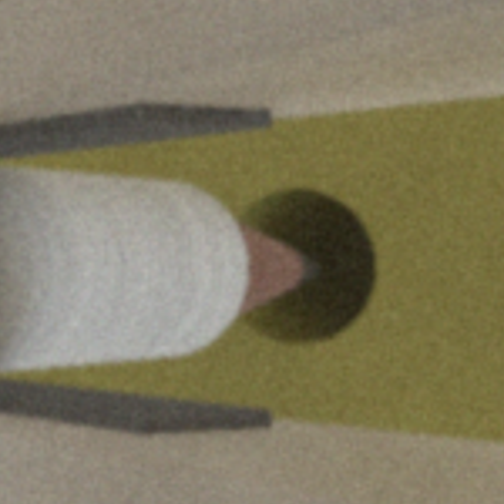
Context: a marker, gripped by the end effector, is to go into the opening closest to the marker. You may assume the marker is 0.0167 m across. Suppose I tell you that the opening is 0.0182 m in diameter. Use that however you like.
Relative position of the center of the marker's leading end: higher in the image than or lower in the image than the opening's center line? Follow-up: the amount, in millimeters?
Lower, 0.4 mm
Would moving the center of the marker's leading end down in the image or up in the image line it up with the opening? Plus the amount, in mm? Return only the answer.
Up, 0.4 mm
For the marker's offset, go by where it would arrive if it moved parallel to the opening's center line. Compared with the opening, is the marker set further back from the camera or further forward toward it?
Further forward
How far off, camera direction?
2.9 mm too close to the camera.
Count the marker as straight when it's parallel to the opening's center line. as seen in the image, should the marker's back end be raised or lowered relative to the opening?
it should be lowered.
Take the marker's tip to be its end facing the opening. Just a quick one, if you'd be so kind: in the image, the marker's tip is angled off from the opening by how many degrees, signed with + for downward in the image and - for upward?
+2°
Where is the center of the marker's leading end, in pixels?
(311, 268)
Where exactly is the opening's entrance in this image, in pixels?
(295, 266)
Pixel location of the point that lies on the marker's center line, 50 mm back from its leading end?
(87, 268)
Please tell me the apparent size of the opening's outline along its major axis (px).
157 px
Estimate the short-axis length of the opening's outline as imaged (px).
155 px
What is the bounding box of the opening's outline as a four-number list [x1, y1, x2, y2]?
[220, 188, 376, 344]
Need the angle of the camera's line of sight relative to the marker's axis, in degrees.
22°
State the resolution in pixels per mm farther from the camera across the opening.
8.6
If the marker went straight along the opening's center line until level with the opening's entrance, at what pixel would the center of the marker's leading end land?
(321, 268)
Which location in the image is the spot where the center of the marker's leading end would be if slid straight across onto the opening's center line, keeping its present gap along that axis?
(285, 267)
